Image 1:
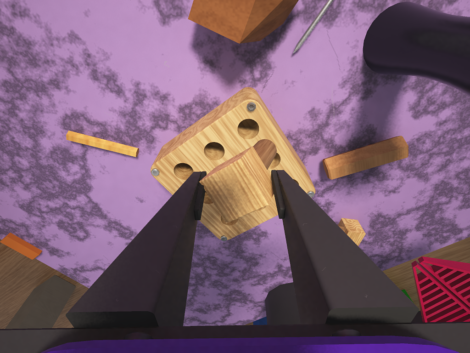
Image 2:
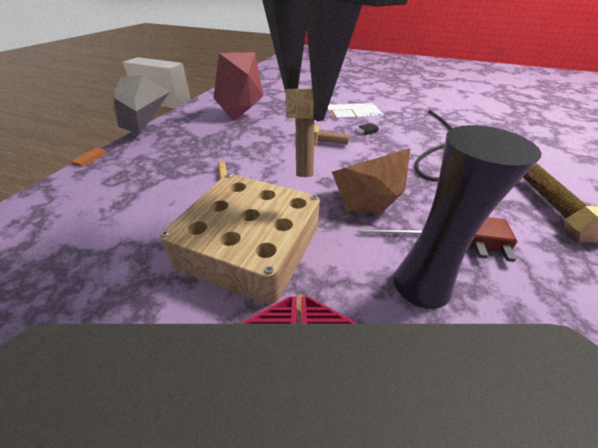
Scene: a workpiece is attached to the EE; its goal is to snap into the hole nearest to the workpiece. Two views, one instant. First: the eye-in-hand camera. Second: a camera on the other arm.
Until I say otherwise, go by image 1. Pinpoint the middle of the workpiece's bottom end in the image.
(265, 150)
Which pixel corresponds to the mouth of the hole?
(248, 129)
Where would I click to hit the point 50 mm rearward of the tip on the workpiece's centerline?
(240, 182)
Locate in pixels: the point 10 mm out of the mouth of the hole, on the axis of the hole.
(248, 135)
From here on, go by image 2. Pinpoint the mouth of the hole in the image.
(298, 203)
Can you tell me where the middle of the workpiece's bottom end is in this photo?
(304, 175)
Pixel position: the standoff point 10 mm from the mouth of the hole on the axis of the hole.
(298, 193)
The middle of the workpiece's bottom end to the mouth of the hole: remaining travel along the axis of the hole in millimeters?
33 mm
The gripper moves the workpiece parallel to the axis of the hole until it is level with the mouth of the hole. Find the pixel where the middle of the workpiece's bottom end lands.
(303, 208)
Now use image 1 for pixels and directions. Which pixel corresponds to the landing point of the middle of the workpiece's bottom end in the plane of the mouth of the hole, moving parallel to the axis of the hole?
(260, 128)
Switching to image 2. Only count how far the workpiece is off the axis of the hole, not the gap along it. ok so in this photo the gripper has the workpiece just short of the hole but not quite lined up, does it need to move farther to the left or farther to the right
farther to the left
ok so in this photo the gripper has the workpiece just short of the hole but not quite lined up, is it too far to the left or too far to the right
too far to the right
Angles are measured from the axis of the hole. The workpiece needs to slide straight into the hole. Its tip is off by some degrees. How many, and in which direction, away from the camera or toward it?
20.7 degrees, toward the camera.
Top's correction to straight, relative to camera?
20.7° toward the camera.
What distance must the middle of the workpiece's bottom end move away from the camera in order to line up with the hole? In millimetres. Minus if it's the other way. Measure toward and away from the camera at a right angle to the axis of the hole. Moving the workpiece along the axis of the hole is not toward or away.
7
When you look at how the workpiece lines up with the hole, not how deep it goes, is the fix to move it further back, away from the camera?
Yes
